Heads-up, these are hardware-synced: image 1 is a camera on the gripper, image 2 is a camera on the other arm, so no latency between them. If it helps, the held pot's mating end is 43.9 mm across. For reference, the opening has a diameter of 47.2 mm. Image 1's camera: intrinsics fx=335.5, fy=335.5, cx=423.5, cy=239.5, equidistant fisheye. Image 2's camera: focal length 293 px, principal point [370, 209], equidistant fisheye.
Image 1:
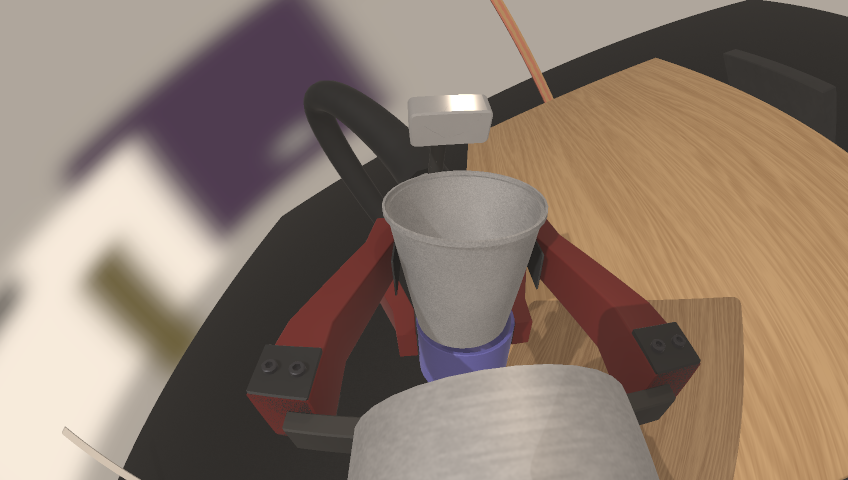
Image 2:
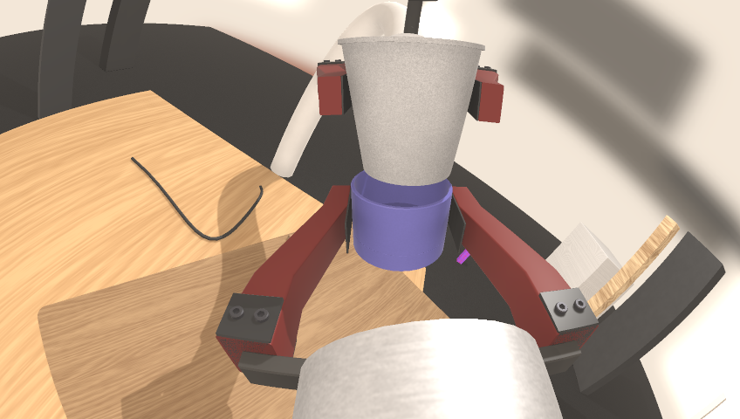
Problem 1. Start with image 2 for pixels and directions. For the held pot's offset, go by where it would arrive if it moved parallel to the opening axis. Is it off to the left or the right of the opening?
right

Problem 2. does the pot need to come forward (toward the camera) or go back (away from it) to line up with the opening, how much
forward, 5 mm

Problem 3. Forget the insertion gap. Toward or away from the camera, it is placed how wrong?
Too far away from the camera

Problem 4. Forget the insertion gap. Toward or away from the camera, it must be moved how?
Toward the camera
